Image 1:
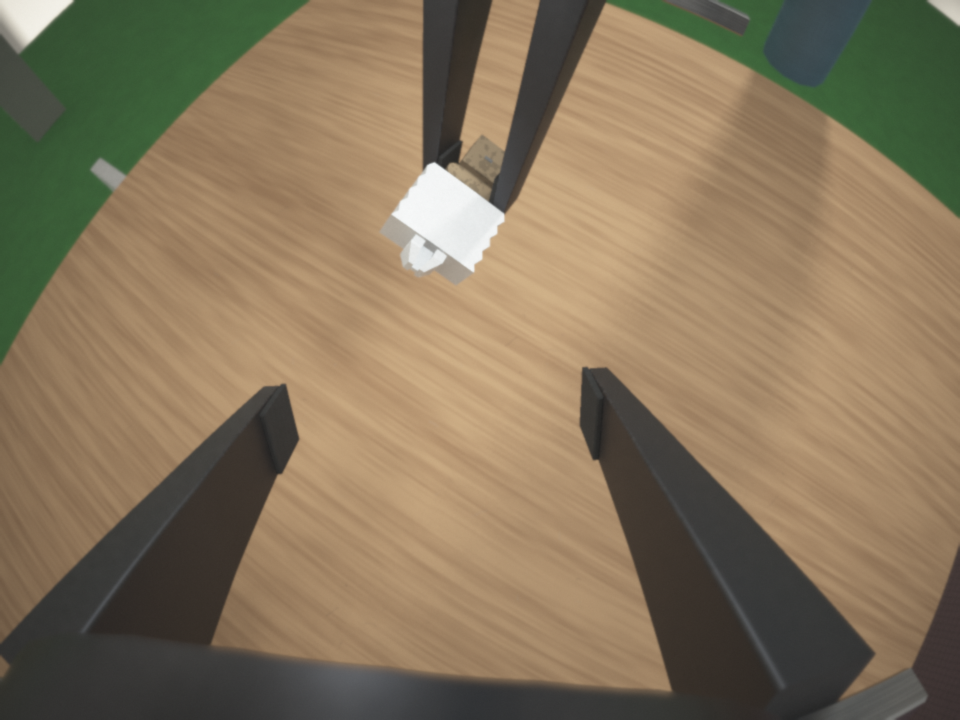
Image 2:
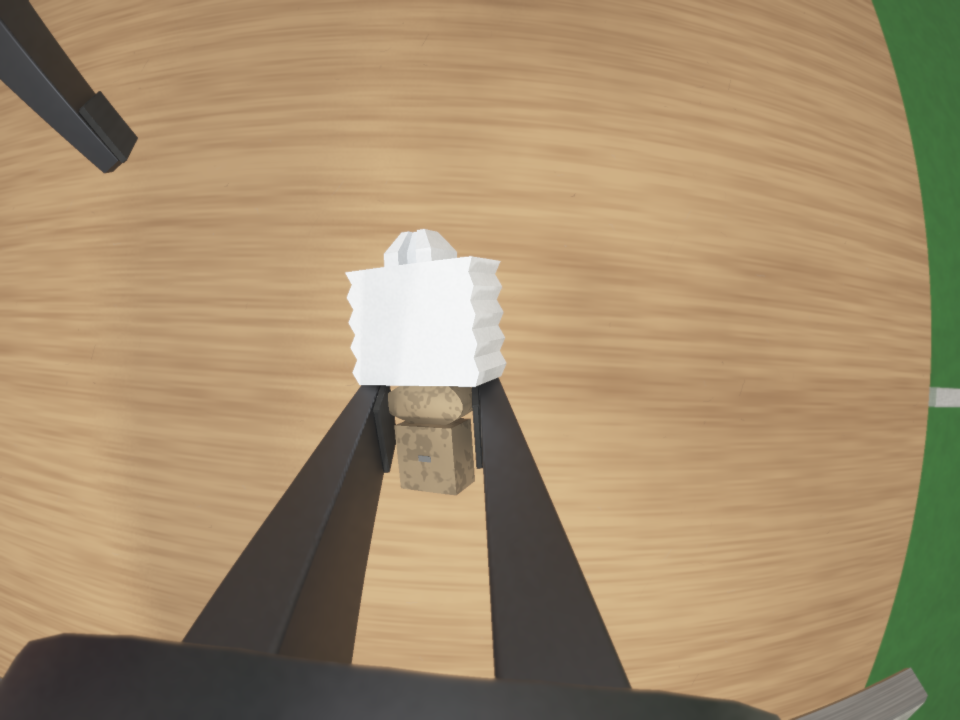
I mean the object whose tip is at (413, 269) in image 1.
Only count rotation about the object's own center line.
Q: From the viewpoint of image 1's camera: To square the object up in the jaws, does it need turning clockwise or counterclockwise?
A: Counterclockwise
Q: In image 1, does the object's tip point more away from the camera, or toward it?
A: Toward
